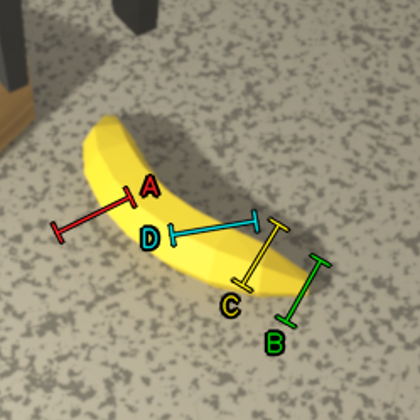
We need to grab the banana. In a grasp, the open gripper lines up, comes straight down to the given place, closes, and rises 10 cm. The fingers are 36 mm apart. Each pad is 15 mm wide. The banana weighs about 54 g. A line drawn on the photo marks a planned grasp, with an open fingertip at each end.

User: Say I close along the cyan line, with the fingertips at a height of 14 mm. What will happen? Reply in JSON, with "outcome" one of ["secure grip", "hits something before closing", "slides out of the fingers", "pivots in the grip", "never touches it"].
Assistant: {"outcome": "hits something before closing"}
